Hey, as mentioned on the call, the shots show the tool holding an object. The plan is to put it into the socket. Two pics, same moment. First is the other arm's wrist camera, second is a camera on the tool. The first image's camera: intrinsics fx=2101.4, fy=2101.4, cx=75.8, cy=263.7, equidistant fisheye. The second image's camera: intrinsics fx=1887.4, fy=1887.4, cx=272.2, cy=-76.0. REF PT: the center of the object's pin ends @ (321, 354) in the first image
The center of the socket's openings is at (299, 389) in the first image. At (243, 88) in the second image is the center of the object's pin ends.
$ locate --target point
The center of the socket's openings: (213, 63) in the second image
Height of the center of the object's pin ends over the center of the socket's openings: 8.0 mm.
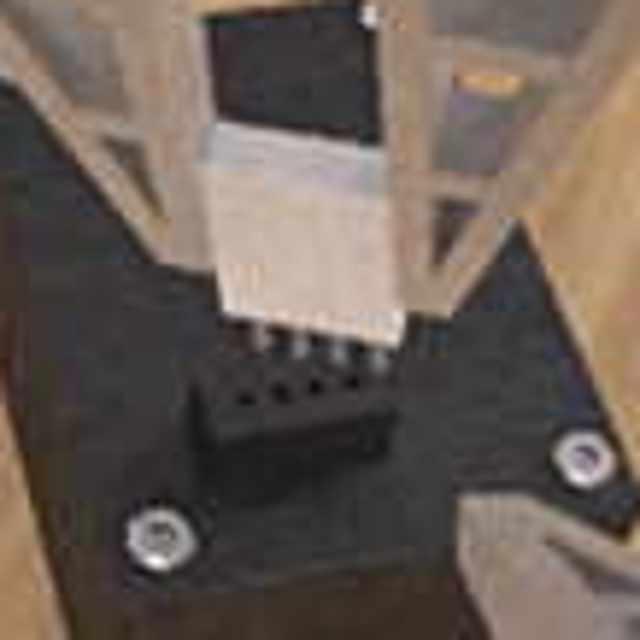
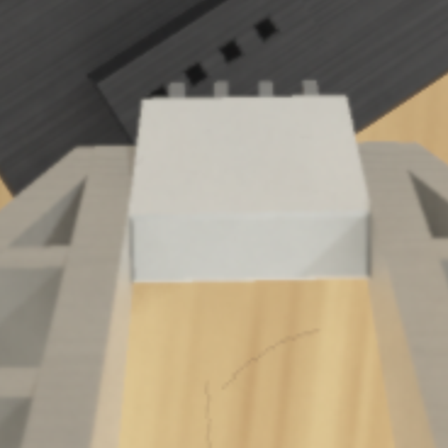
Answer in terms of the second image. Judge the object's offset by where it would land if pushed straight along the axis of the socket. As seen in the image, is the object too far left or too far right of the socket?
Too far right
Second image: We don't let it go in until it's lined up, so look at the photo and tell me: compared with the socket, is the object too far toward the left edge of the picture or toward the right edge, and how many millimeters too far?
Toward the right edge, 1.1 mm
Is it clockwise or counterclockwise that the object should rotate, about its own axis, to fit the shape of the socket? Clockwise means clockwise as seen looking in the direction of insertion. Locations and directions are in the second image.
Counterclockwise
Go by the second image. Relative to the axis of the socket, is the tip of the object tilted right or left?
Right
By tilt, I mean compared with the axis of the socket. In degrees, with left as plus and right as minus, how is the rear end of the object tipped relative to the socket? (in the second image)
+9°
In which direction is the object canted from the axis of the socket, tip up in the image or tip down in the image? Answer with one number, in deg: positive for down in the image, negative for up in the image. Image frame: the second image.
-12
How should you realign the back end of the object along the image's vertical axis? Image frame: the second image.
Tilt it up
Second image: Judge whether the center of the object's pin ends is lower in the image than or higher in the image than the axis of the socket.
Lower
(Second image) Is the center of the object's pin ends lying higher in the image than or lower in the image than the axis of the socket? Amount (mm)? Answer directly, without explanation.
Lower, 1.4 mm
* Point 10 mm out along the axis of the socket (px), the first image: (317, 325)
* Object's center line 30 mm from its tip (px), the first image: (305, 181)
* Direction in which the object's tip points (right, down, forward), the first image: [0.14, 0.47, 0.87]
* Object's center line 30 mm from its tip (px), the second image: (249, 230)
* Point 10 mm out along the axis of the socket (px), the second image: (233, 72)
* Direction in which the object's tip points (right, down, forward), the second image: [-0.03, -0.22, 0.98]
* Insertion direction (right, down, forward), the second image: [-0.19, 0.00, 0.98]
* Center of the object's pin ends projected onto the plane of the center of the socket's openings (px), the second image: (226, 79)
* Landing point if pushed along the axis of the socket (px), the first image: (306, 404)
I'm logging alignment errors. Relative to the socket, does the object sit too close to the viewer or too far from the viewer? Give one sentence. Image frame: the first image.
It sits too close to the viewer.
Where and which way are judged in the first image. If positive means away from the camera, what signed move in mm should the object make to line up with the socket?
+1.4 mm
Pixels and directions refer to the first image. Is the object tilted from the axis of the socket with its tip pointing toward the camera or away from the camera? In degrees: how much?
Away, 12 degrees
